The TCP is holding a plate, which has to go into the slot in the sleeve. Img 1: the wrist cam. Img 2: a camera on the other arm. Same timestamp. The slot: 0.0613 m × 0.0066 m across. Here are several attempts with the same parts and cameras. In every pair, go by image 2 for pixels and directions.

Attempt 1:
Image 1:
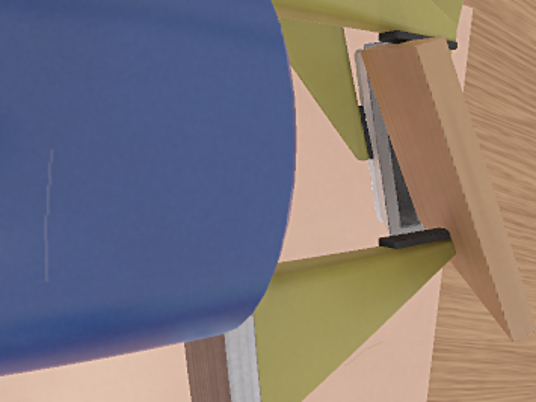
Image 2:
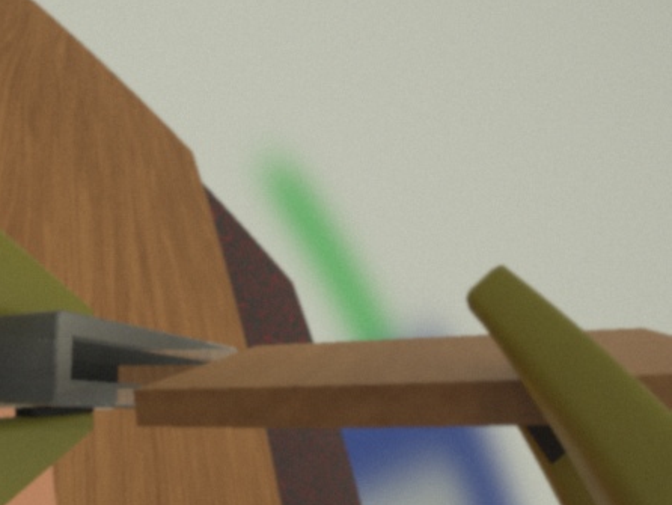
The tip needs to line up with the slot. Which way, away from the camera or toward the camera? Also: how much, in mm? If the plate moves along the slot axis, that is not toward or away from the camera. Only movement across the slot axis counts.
Away, 3.2 mm

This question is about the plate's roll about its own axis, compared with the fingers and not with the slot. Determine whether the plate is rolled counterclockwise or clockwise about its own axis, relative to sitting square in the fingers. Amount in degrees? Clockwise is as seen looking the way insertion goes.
Counterclockwise, 20 deg

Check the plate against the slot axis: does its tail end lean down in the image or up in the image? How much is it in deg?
Up, 2 deg
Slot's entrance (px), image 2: (169, 370)

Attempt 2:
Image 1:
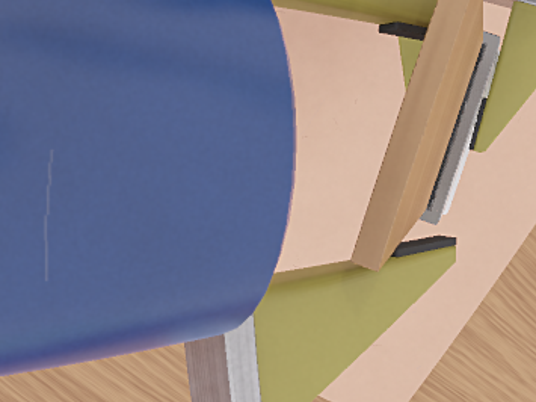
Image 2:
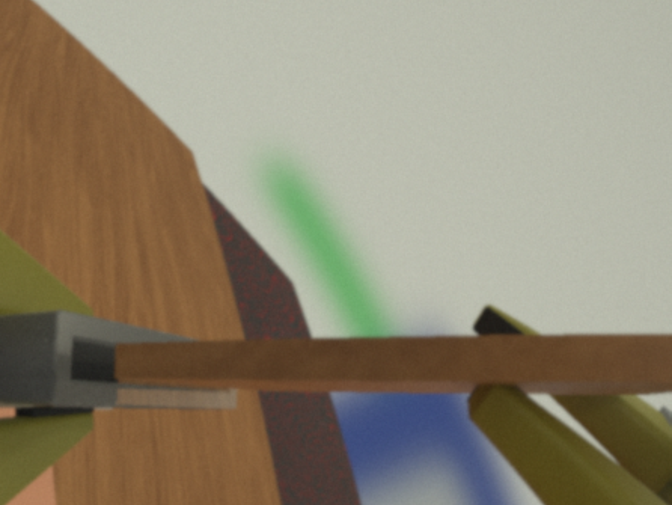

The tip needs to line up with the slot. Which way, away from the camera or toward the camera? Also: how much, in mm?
0.0 mm

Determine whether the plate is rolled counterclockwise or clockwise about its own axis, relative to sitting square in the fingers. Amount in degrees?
Clockwise, 19 deg

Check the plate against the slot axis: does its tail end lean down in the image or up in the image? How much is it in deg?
0 deg
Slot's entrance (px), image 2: (169, 370)

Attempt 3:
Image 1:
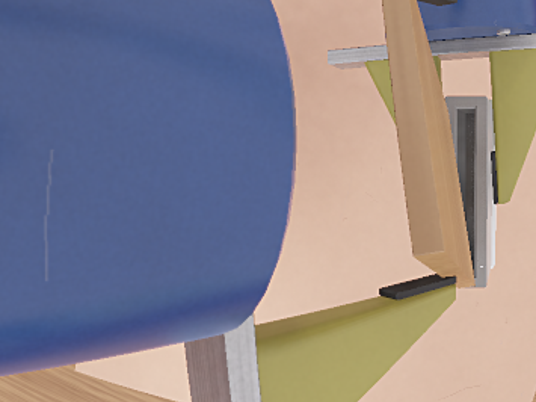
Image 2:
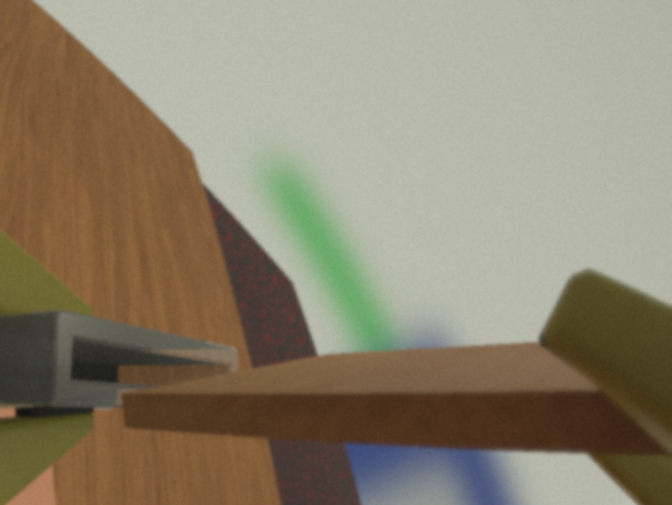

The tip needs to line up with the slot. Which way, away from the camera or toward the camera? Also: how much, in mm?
Away, 0.2 mm

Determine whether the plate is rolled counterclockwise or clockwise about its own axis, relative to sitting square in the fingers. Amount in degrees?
Counterclockwise, 10 deg

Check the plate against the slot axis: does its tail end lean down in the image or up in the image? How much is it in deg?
Up, 1 deg
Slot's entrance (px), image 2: (169, 370)

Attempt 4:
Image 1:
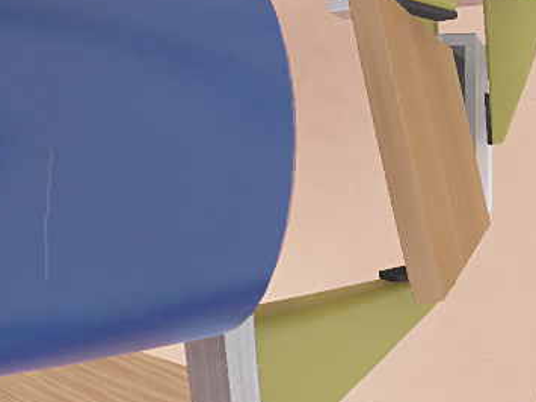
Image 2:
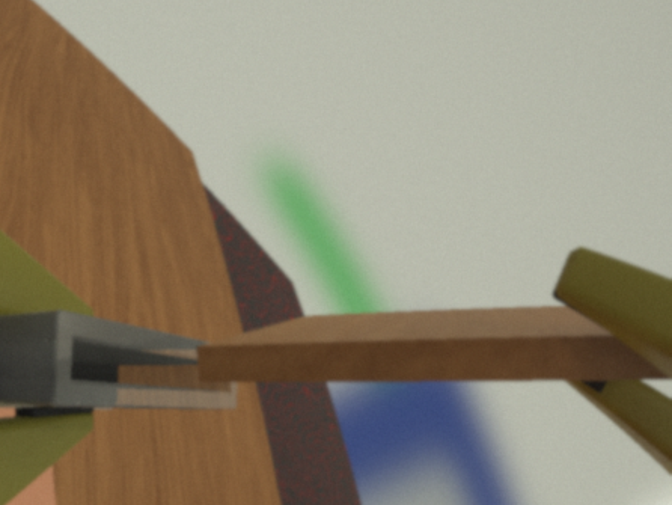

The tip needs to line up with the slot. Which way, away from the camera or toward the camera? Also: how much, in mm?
Toward, 4.6 mm

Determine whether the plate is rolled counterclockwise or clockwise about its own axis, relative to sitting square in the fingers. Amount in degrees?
Counterclockwise, 13 deg

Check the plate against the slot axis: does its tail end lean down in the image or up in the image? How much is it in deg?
Up, 1 deg
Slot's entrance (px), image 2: (169, 370)

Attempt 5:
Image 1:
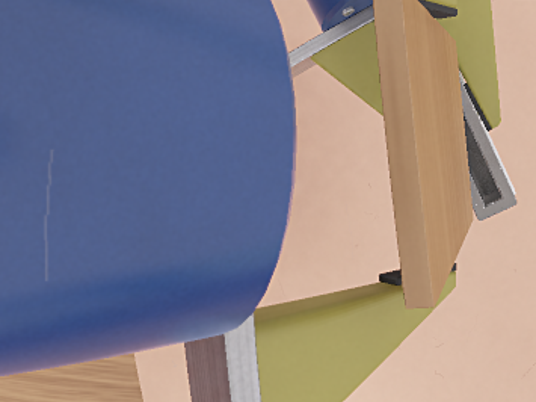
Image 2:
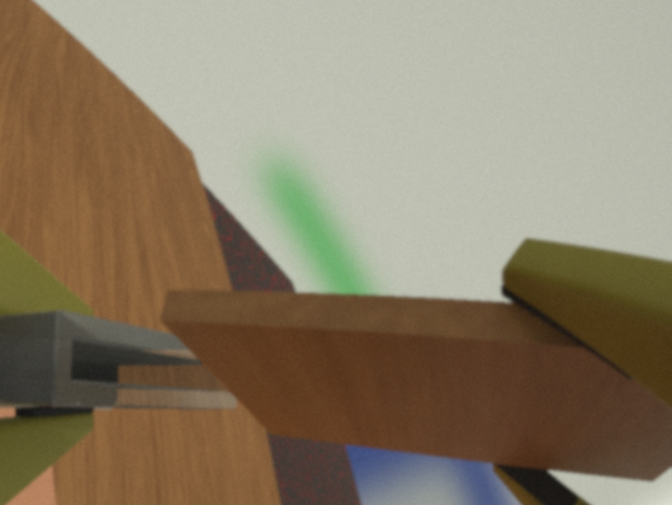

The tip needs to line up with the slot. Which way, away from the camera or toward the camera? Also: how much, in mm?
Toward, 2.5 mm

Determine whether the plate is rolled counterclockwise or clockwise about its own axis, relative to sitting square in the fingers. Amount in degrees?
Counterclockwise, 6 deg

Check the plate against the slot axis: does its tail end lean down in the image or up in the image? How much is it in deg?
Down, 5 deg
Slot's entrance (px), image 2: (169, 370)

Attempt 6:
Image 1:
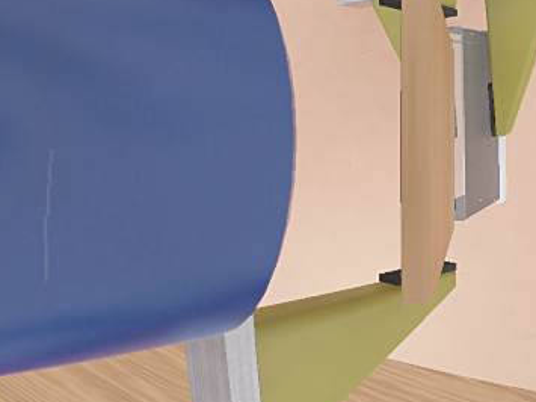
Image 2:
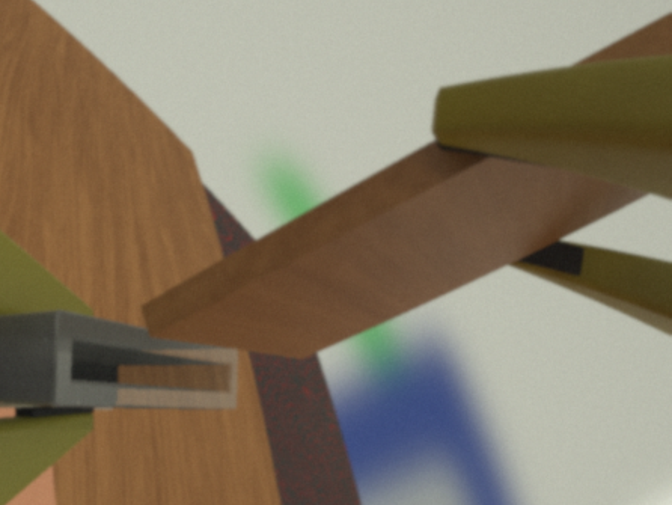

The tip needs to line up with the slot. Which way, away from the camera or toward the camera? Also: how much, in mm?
Toward, 4.5 mm

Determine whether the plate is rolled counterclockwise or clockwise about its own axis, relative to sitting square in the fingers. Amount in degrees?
0 deg

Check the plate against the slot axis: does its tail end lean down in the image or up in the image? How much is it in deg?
Up, 21 deg
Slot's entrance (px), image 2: (169, 370)
